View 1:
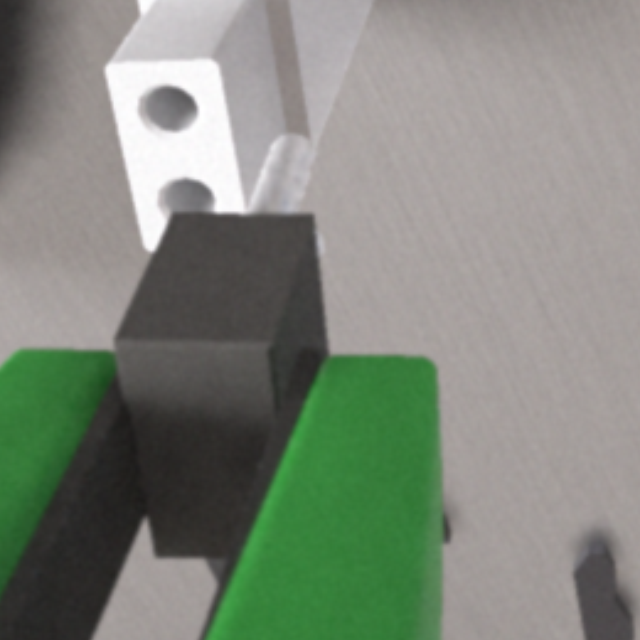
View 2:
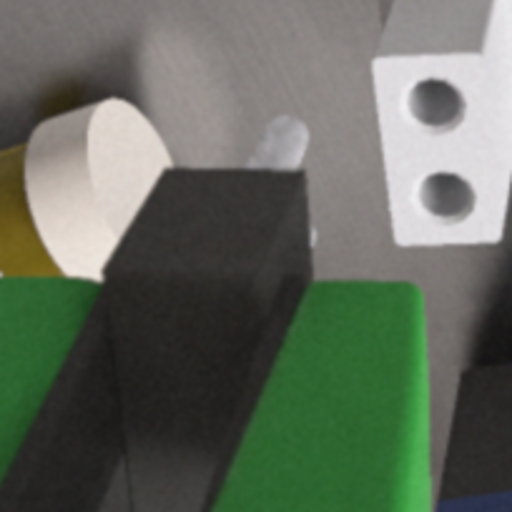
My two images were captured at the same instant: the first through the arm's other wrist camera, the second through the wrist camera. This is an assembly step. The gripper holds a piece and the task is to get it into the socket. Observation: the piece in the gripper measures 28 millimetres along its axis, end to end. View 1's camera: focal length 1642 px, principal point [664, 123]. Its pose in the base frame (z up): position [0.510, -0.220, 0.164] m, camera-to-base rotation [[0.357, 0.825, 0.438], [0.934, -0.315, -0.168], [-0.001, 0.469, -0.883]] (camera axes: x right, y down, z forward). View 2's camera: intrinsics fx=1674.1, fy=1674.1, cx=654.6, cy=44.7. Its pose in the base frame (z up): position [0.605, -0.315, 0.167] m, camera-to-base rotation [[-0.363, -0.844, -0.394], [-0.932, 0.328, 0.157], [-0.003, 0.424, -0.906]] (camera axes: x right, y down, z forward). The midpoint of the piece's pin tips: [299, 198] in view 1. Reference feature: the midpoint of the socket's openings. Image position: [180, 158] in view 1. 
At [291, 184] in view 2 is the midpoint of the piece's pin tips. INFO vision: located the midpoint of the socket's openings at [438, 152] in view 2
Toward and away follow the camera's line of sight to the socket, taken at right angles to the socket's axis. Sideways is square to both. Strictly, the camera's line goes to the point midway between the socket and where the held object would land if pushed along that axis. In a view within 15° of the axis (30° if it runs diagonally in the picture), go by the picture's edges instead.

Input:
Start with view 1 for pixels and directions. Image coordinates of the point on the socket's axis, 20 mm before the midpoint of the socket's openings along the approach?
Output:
[100, 308]
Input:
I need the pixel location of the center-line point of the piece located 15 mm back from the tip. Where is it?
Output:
[255, 325]
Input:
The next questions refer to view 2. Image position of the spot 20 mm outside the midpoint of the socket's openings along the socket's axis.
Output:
[401, 299]
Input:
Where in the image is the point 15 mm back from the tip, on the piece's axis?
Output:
[243, 289]
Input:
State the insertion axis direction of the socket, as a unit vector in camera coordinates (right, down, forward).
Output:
[0.00, -0.42, 0.91]
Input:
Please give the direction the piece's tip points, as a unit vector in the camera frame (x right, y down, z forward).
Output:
[0.01, -0.38, 0.93]
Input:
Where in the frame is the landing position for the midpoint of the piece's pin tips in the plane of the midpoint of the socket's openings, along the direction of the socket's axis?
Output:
[305, 149]
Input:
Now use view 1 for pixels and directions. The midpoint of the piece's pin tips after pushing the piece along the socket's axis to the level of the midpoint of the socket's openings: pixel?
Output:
[313, 162]
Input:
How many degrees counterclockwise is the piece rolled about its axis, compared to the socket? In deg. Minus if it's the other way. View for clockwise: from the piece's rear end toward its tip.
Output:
-3
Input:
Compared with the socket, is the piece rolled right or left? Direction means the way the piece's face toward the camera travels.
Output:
Right
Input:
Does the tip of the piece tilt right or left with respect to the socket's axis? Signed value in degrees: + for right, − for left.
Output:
-1
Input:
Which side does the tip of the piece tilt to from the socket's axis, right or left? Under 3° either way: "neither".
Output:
neither
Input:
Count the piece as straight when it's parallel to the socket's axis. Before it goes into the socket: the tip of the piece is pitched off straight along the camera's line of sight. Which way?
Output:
Toward the lens
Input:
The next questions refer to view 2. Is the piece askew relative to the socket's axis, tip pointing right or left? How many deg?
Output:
1° right
